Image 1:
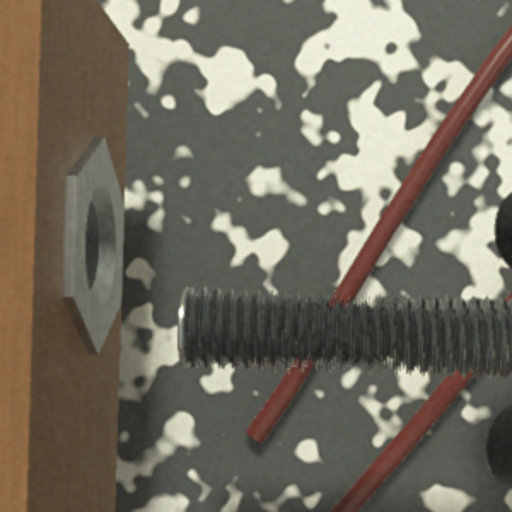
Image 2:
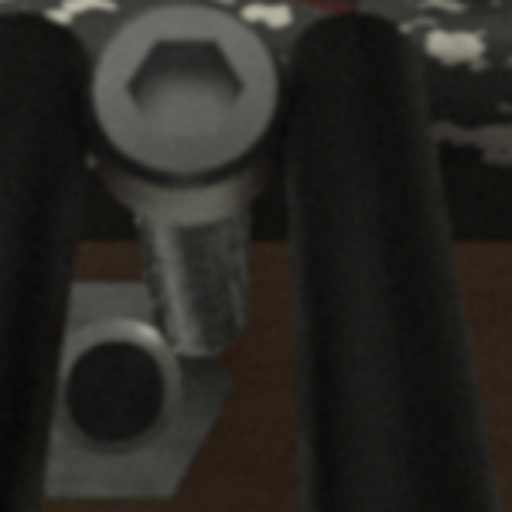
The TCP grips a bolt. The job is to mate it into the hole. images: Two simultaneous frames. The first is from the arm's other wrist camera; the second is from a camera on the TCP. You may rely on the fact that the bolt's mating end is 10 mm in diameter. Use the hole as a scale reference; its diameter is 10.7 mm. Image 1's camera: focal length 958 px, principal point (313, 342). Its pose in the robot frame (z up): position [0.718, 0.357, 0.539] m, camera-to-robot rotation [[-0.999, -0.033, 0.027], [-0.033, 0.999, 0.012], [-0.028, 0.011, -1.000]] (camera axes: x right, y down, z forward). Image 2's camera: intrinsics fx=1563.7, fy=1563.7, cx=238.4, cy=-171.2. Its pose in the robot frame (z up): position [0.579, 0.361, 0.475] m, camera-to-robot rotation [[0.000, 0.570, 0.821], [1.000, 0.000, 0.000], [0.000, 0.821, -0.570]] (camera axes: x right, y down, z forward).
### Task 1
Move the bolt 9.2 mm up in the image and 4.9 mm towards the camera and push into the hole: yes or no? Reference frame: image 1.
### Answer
Yes. It's already straight, so go ahead.
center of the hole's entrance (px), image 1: (101, 246)
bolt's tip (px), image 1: (183, 327)
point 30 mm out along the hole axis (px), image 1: (363, 254)
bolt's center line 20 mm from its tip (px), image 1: (350, 333)
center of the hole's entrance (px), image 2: (114, 385)
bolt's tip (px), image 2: (199, 308)
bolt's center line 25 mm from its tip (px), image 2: (193, 218)
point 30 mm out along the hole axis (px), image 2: (91, 291)
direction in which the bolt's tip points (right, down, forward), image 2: [0.00, 0.57, 0.82]
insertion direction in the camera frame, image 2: [0.00, 0.57, 0.82]
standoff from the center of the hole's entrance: 8.9 mm
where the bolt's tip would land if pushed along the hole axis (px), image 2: (201, 335)
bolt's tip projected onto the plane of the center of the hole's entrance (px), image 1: (110, 325)

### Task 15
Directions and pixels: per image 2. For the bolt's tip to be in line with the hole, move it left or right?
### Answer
left
